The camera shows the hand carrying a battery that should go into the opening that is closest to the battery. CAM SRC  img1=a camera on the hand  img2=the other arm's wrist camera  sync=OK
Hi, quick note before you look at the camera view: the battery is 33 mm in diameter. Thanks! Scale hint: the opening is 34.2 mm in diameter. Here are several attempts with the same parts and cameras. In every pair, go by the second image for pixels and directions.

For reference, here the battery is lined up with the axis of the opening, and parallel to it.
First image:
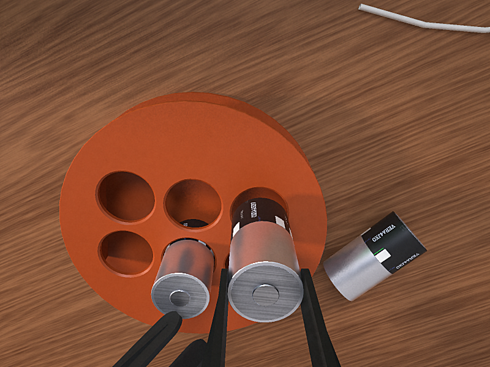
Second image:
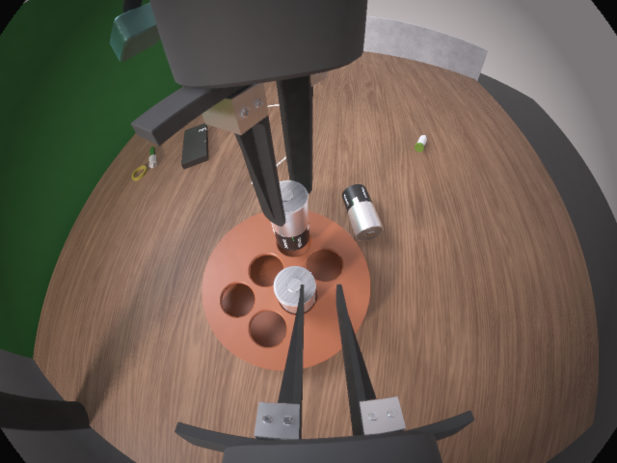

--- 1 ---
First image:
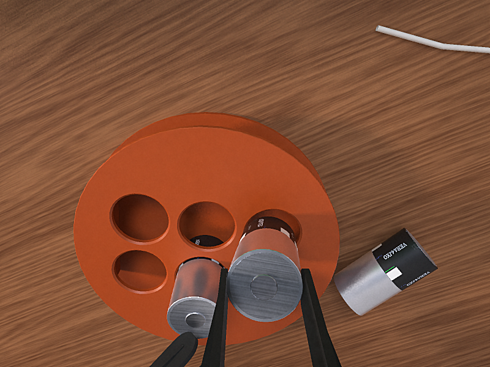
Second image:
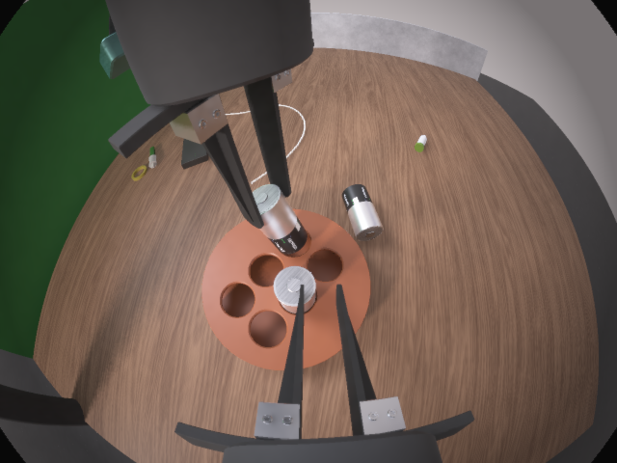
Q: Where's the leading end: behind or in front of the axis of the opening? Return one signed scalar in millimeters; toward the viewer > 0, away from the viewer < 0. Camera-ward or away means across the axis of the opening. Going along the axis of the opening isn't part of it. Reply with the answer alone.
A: +3

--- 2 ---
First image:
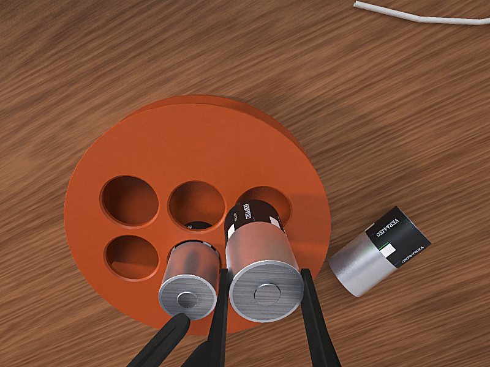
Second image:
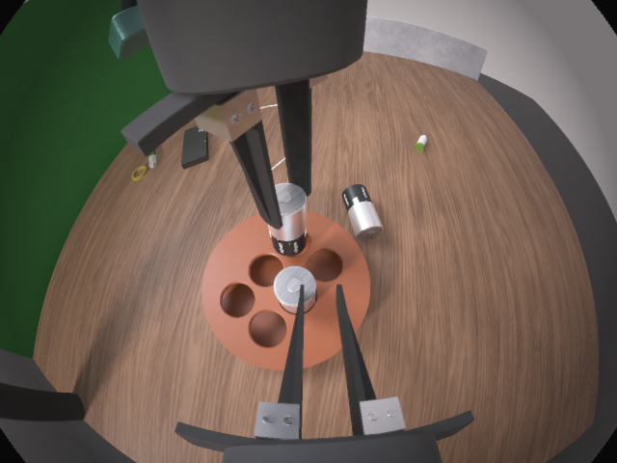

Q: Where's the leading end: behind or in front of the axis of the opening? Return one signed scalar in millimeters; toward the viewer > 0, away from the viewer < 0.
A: +6

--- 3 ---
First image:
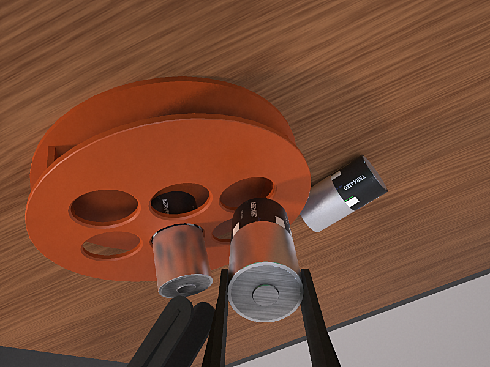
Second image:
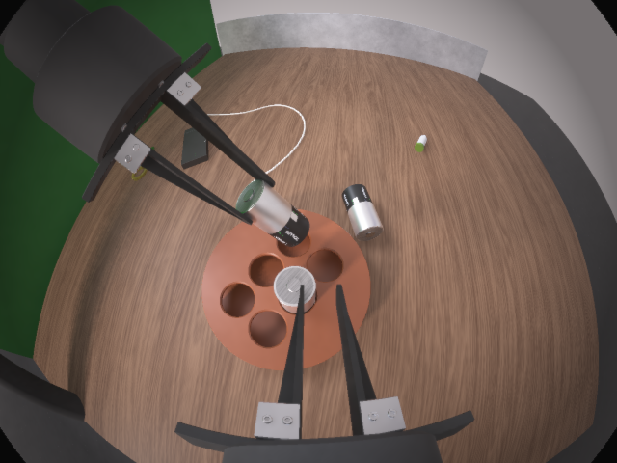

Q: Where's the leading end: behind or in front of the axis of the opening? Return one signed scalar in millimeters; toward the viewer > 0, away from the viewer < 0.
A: 0
